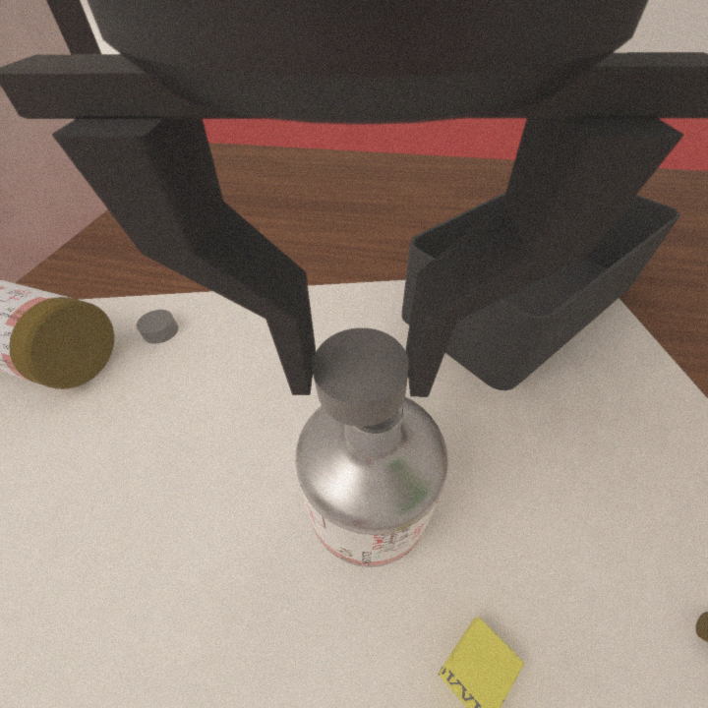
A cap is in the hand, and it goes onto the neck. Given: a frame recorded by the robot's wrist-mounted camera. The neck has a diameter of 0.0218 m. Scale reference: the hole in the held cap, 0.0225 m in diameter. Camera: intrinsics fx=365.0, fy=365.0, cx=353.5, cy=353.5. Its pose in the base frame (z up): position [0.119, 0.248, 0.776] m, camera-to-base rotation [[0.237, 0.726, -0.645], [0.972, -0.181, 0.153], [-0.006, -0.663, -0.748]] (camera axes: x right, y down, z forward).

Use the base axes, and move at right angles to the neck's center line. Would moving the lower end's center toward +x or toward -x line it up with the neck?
-x
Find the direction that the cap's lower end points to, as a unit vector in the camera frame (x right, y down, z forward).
[0.05, 0.64, 0.77]
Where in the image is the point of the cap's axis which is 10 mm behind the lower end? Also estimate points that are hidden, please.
[360, 367]
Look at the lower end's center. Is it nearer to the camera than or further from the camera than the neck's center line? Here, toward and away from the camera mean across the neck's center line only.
Nearer
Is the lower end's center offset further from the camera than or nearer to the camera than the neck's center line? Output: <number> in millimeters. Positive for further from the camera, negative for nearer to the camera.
-8.9
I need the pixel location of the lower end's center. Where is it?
[361, 387]
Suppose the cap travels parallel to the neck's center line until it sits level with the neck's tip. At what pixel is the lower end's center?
[360, 429]
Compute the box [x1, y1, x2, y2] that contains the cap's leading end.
[317, 353, 406, 427]
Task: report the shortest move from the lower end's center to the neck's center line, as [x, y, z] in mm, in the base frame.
[-7.2, 7.0, 0.0]
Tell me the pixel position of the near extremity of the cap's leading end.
[359, 427]
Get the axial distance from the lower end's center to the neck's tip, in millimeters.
25.1
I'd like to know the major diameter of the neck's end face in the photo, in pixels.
56
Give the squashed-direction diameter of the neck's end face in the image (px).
47
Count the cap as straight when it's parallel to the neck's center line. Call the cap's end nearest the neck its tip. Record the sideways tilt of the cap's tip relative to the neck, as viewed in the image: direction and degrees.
Right, 2°
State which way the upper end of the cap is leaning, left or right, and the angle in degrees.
Left, 2 degrees
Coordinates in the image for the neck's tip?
[374, 408]
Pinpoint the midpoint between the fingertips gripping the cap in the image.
[360, 370]
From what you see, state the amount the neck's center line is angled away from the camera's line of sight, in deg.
33
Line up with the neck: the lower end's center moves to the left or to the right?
Right
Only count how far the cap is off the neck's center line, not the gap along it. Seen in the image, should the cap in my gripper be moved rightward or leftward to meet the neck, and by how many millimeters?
Rightward, 4.6 mm
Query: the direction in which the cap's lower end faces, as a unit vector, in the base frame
[-0.02, 0.05, -1.00]
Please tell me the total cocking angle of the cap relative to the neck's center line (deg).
3
